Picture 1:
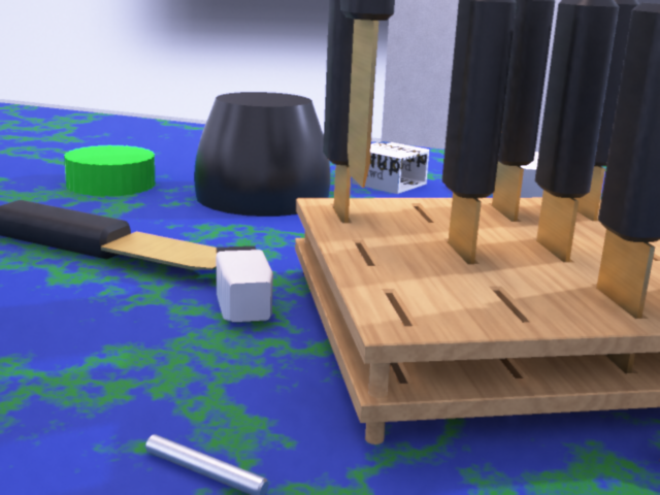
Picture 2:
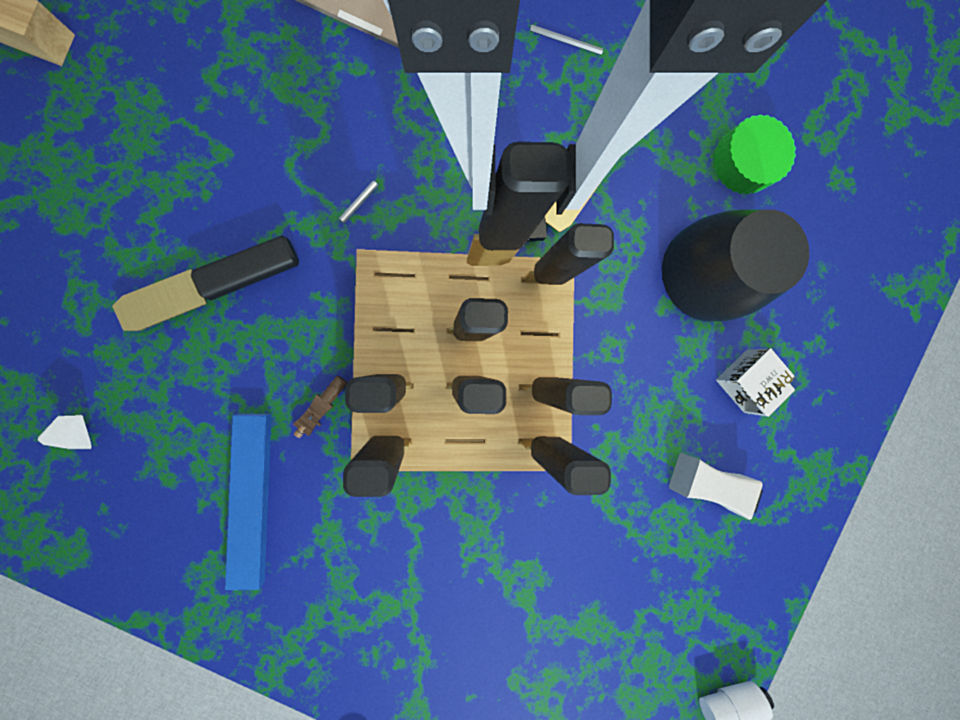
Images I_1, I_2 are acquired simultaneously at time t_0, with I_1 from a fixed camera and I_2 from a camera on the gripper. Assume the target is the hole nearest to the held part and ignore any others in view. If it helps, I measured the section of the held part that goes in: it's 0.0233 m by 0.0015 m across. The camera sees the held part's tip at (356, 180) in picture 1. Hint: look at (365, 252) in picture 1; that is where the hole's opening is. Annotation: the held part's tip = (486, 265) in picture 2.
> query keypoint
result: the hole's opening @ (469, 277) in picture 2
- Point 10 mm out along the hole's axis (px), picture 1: (366, 223)
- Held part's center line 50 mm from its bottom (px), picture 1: (365, 23)
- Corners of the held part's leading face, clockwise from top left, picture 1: (349, 174), (351, 174), (364, 187), (362, 187)
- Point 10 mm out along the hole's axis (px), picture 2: (470, 274)
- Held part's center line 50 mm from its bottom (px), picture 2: (500, 236)
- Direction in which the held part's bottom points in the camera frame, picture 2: [-0.09, 0.02, 1.00]
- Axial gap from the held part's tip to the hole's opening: 22 mm
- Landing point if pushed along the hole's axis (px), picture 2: (481, 274)
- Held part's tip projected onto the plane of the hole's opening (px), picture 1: (353, 244)
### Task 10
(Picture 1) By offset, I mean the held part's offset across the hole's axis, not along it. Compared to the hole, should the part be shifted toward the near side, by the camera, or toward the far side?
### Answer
Toward the near side, 7 mm.
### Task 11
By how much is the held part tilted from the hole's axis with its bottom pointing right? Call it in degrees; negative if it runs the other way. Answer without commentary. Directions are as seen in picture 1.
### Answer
0
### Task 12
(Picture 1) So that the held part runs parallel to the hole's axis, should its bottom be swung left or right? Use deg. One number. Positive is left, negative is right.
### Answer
0
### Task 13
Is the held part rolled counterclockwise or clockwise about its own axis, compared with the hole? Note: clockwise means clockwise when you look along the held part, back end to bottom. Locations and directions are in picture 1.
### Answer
Counterclockwise
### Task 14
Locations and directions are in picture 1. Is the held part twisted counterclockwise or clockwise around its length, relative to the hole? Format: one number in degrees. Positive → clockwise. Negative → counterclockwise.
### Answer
-3
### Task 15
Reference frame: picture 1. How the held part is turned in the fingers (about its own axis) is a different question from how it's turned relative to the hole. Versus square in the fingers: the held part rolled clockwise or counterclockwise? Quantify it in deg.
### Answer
Counterclockwise, 2°
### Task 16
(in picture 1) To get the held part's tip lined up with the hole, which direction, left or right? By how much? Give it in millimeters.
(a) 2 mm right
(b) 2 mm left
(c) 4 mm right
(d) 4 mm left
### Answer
c
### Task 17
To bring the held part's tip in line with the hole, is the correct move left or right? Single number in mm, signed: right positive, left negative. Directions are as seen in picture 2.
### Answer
-8
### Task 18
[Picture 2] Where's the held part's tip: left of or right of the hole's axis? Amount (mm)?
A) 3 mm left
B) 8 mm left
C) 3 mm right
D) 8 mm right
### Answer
D
